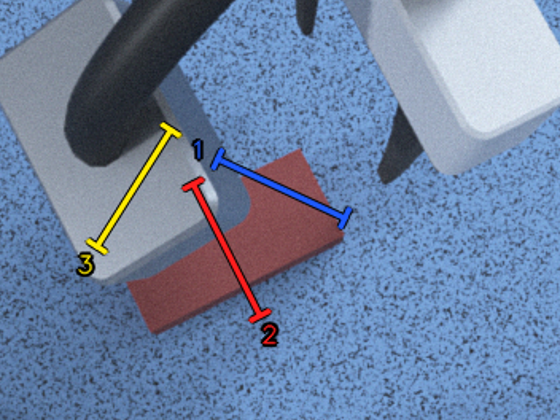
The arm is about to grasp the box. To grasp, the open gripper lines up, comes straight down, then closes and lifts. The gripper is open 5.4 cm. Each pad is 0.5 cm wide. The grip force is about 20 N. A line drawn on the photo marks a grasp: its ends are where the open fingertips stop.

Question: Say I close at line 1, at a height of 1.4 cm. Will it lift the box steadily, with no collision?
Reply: No
